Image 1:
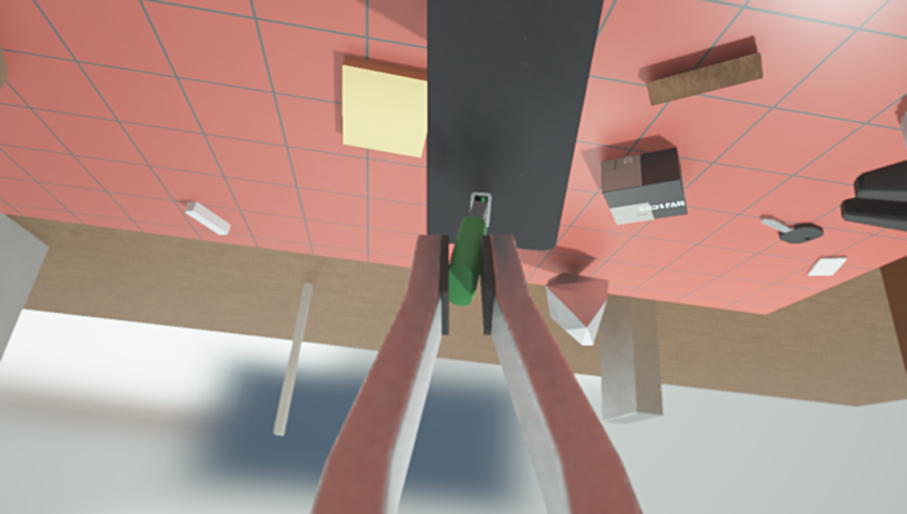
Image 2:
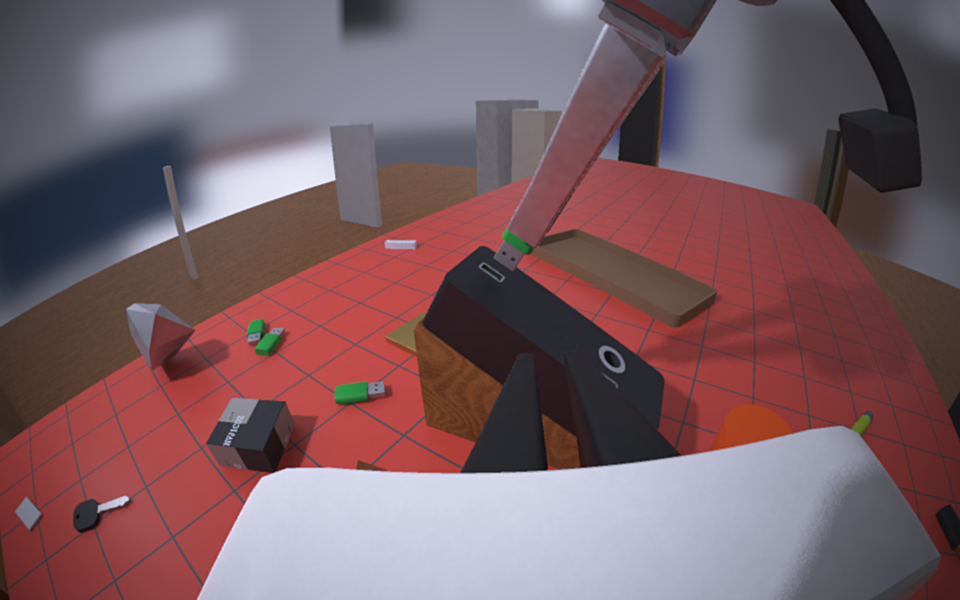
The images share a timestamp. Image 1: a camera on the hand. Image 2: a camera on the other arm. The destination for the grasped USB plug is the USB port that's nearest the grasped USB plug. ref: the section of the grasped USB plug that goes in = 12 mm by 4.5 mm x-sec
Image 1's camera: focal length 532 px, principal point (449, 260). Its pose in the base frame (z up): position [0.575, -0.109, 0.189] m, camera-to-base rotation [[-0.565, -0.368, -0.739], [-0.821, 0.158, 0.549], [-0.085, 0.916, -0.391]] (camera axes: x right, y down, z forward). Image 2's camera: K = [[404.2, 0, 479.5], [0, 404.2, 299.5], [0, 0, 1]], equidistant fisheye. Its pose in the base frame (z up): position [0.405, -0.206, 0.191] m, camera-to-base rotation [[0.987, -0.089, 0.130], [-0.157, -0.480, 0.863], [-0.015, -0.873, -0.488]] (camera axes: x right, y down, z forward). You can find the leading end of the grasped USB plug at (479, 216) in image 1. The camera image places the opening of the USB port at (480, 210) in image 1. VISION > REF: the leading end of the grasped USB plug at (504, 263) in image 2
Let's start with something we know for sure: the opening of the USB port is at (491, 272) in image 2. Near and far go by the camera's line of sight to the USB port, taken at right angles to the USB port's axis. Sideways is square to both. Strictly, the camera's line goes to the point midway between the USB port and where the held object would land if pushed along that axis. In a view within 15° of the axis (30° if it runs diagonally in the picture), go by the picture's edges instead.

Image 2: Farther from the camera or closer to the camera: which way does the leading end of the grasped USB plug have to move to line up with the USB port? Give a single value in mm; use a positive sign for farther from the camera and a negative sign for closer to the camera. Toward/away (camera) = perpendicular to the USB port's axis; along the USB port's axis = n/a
0.4
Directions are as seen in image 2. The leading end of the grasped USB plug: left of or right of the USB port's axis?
right
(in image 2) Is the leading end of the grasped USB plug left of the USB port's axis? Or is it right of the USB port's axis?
right
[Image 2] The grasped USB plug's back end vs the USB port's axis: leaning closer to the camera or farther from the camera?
farther
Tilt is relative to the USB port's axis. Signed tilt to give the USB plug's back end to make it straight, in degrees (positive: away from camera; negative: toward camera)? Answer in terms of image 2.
-7°
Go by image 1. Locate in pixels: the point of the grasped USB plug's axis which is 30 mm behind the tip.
(463, 274)
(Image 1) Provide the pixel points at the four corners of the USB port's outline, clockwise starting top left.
(474, 194), (488, 195), (485, 225), (472, 224)
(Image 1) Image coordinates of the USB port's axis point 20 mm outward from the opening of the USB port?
(477, 245)
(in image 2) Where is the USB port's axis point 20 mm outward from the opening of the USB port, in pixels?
(509, 243)
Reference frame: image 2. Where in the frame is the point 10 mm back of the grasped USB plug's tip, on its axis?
(514, 248)
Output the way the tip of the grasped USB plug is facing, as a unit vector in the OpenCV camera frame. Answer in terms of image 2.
[-0.46, 0.72, 0.51]
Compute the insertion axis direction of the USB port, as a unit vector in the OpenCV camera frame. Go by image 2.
[-0.41, 0.68, 0.61]
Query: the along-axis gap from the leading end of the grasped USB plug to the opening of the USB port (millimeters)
8.5 mm
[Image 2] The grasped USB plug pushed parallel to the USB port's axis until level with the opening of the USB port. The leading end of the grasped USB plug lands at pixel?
(496, 275)
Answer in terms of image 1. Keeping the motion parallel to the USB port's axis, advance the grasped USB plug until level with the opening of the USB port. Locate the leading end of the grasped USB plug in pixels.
(480, 202)
